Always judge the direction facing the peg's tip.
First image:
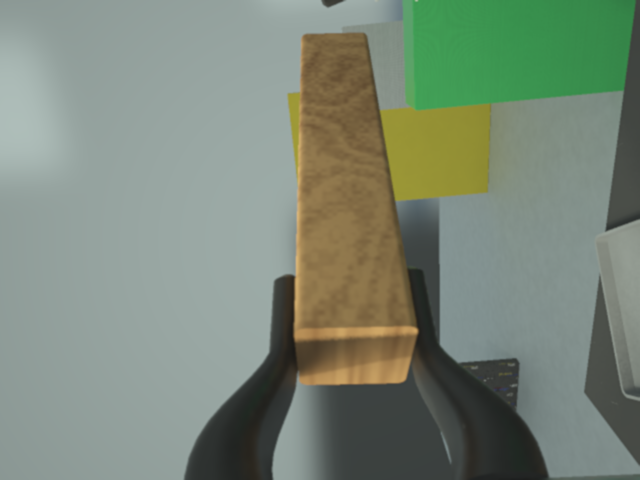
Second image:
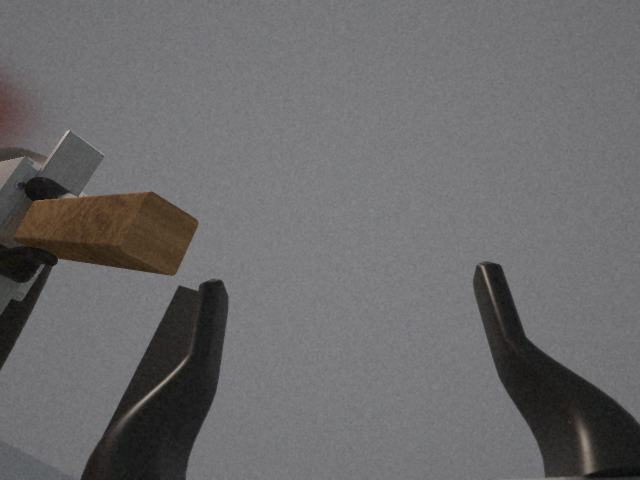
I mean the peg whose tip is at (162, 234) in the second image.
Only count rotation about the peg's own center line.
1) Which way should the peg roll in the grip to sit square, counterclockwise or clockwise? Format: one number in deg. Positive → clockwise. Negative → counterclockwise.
4
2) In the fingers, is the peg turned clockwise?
no
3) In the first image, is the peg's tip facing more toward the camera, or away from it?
away
